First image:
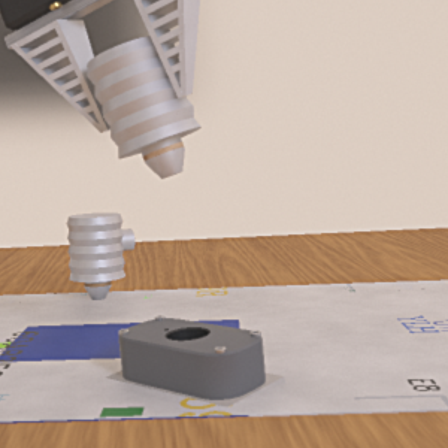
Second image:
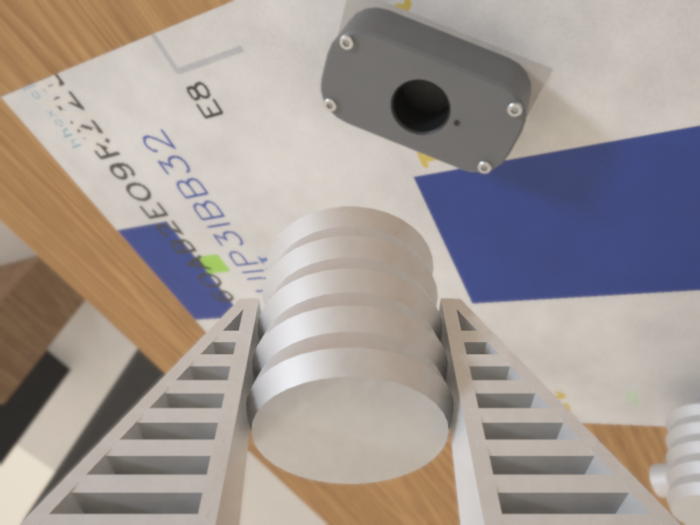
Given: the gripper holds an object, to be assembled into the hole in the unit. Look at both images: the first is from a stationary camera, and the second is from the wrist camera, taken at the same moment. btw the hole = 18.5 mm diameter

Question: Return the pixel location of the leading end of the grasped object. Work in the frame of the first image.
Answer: [172, 175]

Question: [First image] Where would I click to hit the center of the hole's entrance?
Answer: [187, 333]

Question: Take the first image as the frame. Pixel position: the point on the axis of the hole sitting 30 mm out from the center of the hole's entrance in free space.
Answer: [181, 266]

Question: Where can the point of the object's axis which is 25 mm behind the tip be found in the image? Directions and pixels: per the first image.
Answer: [151, 119]

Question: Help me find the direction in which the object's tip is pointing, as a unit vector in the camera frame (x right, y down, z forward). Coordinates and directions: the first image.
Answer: [0.35, 0.93, -0.02]

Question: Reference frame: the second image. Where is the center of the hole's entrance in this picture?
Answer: [420, 108]

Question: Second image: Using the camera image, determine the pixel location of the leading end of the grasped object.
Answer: [349, 230]

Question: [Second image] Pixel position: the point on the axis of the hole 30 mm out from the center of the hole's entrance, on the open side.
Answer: [398, 158]

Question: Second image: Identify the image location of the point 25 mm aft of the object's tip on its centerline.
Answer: [349, 306]

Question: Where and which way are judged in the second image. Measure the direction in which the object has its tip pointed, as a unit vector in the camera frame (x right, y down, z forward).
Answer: [0.00, -0.68, 0.73]

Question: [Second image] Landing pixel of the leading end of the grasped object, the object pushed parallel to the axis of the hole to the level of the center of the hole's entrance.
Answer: [414, 94]

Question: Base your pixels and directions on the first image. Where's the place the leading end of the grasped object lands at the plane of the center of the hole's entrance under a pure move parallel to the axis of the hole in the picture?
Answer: [187, 337]

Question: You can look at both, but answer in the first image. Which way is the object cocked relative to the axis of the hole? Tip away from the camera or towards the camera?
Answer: Towards

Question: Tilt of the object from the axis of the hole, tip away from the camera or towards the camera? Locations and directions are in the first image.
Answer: Towards

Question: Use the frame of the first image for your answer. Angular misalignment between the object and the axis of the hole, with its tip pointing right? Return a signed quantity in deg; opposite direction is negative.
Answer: 15

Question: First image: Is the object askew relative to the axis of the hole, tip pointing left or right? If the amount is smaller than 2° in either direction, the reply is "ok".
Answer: Right

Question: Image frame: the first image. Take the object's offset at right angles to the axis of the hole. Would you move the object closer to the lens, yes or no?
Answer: No

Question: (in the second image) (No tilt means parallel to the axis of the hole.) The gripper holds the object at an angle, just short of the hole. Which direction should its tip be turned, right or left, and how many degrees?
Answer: Right, 16 degrees

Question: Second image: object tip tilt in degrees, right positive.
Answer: -16

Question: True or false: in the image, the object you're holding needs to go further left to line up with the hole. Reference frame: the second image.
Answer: False

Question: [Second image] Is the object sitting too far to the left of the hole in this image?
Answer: Yes
